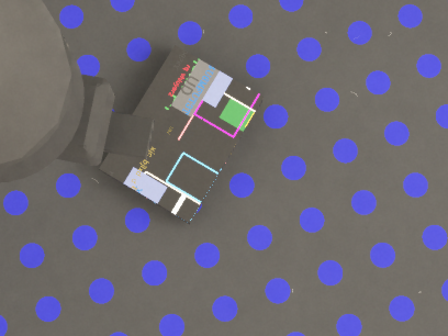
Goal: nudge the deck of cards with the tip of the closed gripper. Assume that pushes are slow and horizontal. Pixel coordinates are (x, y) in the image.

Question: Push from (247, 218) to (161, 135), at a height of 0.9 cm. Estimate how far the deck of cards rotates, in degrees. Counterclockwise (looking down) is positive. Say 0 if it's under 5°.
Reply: -30
